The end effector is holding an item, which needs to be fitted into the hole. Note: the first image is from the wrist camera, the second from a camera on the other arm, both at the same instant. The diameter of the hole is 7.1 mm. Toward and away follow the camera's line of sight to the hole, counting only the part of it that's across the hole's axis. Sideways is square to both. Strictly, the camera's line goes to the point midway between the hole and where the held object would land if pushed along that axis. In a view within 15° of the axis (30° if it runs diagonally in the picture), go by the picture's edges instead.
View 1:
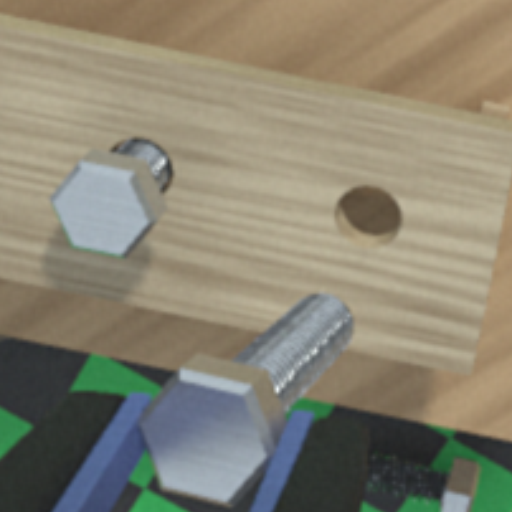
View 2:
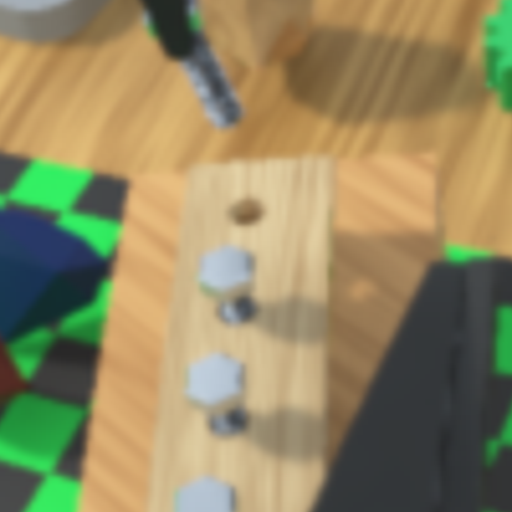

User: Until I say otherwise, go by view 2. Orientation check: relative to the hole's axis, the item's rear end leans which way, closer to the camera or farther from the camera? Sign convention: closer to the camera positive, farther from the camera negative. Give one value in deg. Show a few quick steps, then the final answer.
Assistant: Leading end at [228, 117]
10 mm back along its center line: [208, 79]
If it were straight, that would be at [217, 73]
The difference has a component of 2.7 px closer to the camera
At about 3.62 px/mm, that's 2.7 / 3.62 = 0.7 mm
Its rear end leans asin(0.7 / 10) = 4° that way, so its leading end points farther from the camera
Final answer: 4
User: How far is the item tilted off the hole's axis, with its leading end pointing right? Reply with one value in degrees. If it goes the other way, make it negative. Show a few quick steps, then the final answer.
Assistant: Leading end at [228, 117]
10 mm back along its center line: [208, 79]
If it were straight, that would be at [217, 73]
The difference has a component of 10.6 px left
At about 5.81 px/mm, that's 10.6 / 5.81 = 1.8 mm
Its rear end leans asin(1.8 / 10) = 10° that way, so its leading end points right
Final answer: 10
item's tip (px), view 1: [323, 323]
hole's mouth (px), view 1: [368, 217]
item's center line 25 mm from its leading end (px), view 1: [222, 421]
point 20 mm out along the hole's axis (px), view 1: [328, 303]
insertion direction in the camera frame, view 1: [0.07, -0.34, 0.94]
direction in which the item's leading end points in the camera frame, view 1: [0.15, -0.16, 0.98]
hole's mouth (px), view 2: [247, 211]
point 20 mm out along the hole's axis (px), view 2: [227, 130]
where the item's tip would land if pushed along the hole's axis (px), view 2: [250, 210]
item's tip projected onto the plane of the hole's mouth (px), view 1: [369, 222]
